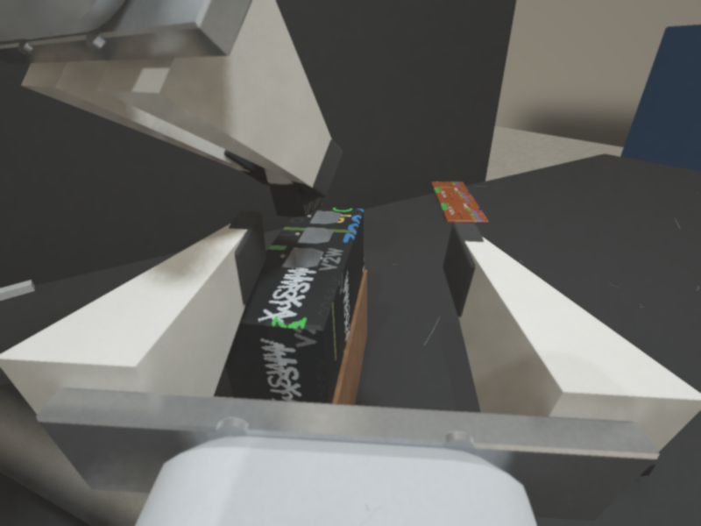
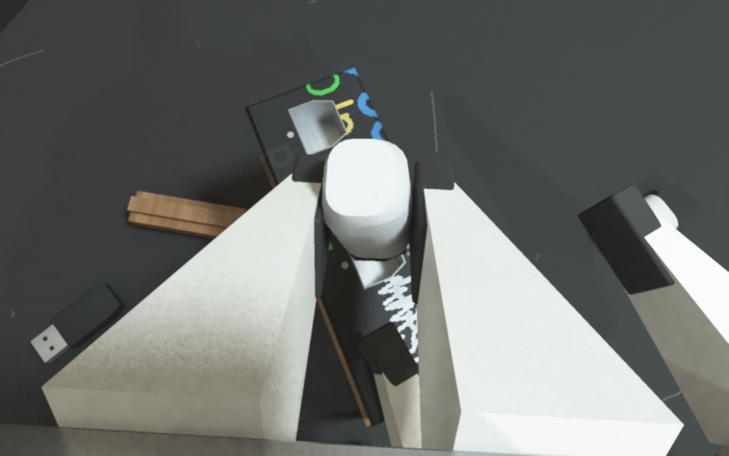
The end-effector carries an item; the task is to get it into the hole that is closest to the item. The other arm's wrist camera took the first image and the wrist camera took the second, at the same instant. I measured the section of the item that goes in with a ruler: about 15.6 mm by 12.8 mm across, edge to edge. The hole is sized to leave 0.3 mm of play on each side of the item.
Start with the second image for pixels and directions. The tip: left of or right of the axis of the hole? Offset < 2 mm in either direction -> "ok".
ok
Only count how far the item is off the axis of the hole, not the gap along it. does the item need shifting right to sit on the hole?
no
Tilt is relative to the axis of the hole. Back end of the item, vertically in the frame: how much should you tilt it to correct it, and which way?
2.2°, up
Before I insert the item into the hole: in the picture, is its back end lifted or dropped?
Dropped
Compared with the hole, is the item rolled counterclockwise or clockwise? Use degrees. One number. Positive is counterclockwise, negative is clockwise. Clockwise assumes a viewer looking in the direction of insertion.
-26.0
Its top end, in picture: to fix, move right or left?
right
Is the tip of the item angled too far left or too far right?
Too far right
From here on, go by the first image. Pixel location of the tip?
(302, 209)
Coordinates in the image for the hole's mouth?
(304, 257)
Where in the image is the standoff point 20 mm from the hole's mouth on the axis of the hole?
(299, 213)
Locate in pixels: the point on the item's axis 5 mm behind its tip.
(299, 197)
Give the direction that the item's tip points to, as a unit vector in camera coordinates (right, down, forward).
[0.15, 0.87, 0.46]
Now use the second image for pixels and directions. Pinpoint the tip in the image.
(381, 230)
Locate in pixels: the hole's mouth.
(375, 253)
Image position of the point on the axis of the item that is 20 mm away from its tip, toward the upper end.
(373, 209)
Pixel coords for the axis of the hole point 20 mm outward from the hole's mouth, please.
(377, 234)
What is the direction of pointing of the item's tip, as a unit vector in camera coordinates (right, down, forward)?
[0.12, 0.24, 0.96]
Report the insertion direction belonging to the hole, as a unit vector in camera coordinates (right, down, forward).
[-0.01, 0.28, 0.96]
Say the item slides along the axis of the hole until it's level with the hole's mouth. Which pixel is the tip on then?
(379, 251)
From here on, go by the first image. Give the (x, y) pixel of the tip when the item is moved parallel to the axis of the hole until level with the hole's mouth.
(306, 258)
